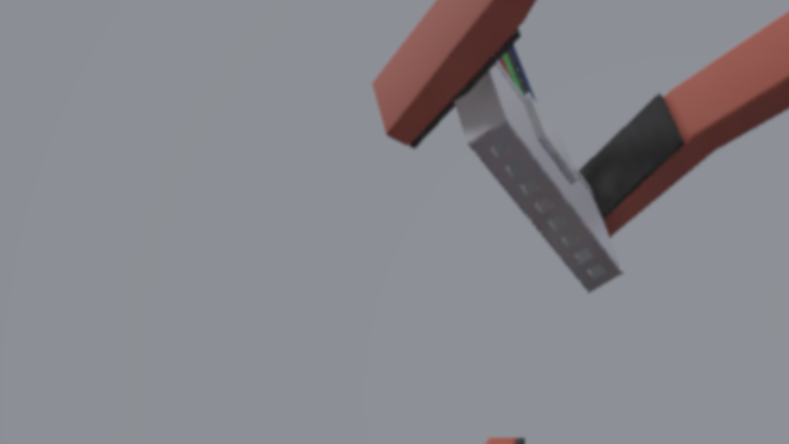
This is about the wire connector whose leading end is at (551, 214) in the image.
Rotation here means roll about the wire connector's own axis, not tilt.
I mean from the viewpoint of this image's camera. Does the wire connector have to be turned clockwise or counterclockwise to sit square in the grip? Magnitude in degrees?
18 degrees counterclockwise

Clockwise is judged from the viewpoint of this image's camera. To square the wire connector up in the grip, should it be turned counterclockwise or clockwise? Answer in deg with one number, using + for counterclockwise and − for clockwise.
18

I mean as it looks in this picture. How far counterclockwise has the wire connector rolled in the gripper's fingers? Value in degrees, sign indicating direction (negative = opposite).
-18
